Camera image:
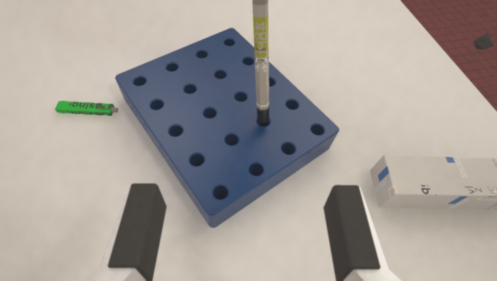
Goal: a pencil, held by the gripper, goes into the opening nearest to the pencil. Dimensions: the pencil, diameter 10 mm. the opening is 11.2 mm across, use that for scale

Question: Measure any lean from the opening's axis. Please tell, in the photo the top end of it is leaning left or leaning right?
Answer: left
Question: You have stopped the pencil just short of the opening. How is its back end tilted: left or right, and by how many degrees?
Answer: Left, 8.8°
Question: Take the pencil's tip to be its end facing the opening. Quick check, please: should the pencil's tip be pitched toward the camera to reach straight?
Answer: No
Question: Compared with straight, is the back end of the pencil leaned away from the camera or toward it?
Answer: Away from the camera
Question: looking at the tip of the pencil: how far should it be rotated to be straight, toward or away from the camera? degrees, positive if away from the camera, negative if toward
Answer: +14.2°
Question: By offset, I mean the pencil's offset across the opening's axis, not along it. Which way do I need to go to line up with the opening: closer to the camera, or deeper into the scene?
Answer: Deeper into the scene.
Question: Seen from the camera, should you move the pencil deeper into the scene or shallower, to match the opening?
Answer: Deeper
